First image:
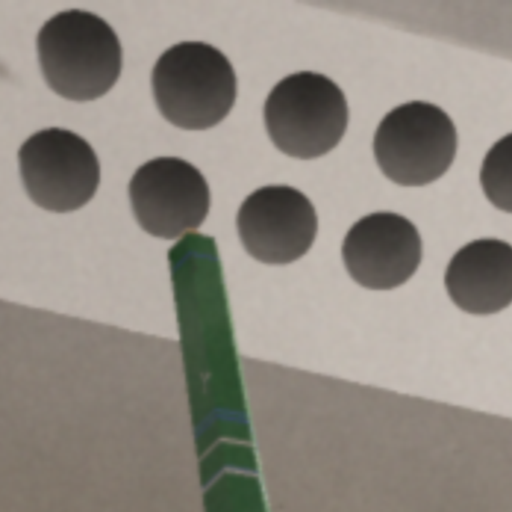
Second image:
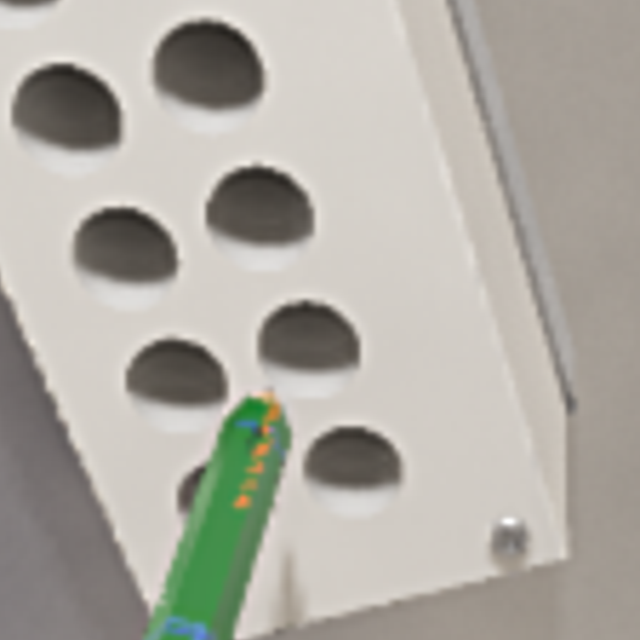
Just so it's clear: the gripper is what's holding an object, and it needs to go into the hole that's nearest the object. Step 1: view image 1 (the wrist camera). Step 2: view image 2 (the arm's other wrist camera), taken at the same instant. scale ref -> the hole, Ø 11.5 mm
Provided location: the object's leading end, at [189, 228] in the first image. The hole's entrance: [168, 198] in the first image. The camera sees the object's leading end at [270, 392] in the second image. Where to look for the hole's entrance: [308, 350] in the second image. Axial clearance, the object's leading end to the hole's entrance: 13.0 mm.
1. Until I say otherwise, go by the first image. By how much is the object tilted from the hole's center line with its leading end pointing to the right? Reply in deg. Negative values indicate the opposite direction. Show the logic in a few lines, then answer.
Leading end at [189, 228]
50 mm back along its center line: [222, 420]
If it were straight, that would be at [186, 422]
The difference has a component of 35.9 px to the right
At about 9.03 px/mm, that's 35.9 / 9.03 = 4.0 mm
Its rear end leans asin(4.0 / 50) = 5° that way, so its leading end points to the left
Final answer: -5

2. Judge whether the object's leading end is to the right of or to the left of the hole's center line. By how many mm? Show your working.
Leading end at [189, 228], hole at [168, 198]
Gap along the axis ≈ 13.0 mm
Pushed straight in, it lands at [190, 187]
Its miss has a component of 21.7 px to the right
Scale that way ≈ 7.35 px/mm
Offset = 21.7 / 7.35 = 3.0 mm
Final answer: Right, 3.0 mm

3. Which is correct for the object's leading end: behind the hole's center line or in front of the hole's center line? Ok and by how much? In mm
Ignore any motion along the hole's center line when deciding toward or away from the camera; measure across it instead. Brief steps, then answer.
The first image: leading end at [189, 228], hole at [168, 198]
The second image: leading end at [270, 392], hole at [308, 350]
Let g be the gap along the axis, d the offset away from the first image's camera, and s the offset to the right in the first image
s ≈ 2.9 mm
In the first image it looks 3.5 mm out along the axis: 0.39 g + 0.92 d - 0.01 s = 3.5
In the second image it looks 4.8 mm out along the axis: 0.45 g - 0.56 d - 0.69 s = 4.8
Solving: g = 13.0 mm, d = -1.7 mm
Final answer: In front, 1.7 mm

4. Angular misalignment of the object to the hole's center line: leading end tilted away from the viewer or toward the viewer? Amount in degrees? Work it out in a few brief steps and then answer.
If it were straight, the object would be seen about 24° from end-on
It's seen about 24° from end-on
Its rear end leans 24 - 24 = 0°
Final answer: 0°
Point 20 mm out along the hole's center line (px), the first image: [166, 263]
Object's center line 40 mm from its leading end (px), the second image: [209, 577]
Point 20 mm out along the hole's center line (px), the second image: [293, 441]
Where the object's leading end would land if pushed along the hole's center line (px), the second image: [281, 334]

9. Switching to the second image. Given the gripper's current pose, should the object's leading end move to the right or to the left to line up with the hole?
Right
